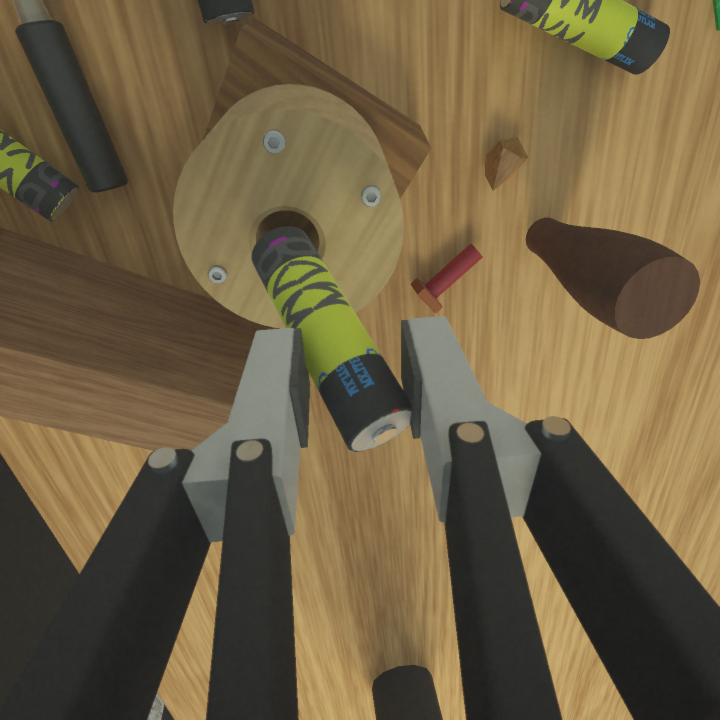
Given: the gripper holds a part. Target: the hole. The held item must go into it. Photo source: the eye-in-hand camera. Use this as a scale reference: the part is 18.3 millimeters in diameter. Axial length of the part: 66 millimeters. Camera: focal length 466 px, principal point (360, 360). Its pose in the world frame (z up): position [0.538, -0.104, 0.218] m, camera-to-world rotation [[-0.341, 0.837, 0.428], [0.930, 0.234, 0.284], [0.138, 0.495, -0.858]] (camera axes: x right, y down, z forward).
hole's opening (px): (287, 243)
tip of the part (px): (280, 250)
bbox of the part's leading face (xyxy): [251, 225, 308, 273]
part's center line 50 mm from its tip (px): (354, 381)
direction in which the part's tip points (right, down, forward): [-0.45, -0.76, 0.47]
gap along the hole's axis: 8 mm
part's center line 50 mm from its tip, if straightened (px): (263, 350)
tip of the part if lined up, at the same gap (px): (285, 255)
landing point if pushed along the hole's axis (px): (282, 239)
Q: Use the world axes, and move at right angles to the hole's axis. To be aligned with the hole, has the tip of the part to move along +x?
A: yes
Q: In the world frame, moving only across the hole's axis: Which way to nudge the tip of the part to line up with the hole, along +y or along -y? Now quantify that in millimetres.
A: +y, 2 mm
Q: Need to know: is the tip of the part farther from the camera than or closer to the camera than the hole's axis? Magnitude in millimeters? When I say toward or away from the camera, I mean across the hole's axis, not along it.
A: closer, 1 mm
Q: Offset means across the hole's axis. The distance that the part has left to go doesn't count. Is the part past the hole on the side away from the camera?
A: No
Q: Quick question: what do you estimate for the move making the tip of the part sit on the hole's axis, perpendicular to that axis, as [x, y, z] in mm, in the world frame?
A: [1.1, 1.9, -0.1]
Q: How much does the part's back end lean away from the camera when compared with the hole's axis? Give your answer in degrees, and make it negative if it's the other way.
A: 13
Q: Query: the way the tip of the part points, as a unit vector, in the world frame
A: [-0.28, -0.46, -0.84]
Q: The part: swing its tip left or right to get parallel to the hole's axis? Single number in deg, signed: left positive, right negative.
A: -28
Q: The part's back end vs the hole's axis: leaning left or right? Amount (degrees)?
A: right, 28°
